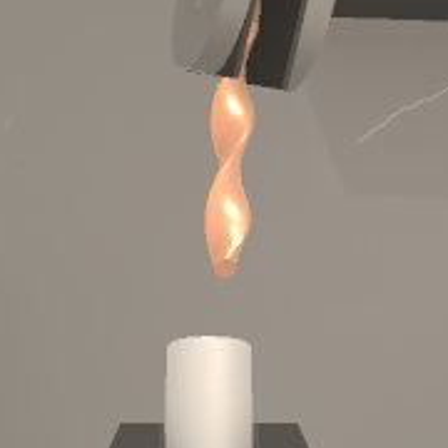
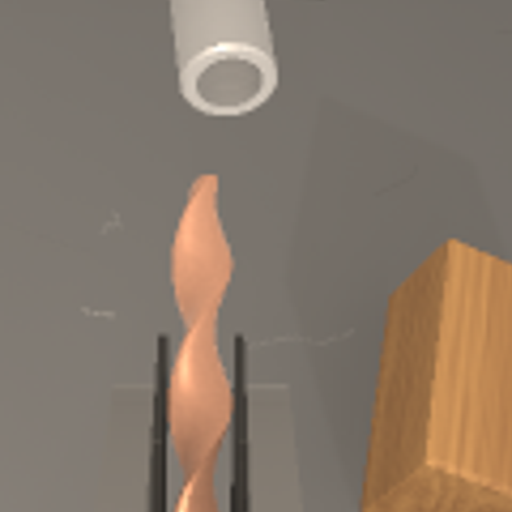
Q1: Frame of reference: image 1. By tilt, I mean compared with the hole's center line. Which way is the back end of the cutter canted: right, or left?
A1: It's canted right.
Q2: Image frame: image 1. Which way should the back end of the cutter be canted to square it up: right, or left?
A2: It should be canted left.
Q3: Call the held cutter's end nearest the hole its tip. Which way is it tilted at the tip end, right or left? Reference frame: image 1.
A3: left
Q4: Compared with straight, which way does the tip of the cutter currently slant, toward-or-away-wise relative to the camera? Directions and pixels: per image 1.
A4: Toward the camera
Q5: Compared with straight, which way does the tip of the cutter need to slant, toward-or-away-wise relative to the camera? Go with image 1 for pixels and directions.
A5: Away from the camera
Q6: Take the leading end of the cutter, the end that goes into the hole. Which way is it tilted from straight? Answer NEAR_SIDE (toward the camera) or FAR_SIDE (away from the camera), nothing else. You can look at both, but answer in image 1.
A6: NEAR_SIDE
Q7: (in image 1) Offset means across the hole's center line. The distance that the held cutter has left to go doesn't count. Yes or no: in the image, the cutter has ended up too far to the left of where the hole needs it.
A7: No
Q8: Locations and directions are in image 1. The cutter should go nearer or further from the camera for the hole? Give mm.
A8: Nearer, 5.5 mm.
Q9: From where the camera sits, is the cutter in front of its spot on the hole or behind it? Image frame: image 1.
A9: behind
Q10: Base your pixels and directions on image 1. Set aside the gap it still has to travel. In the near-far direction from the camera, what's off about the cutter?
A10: It's too far from the camera.
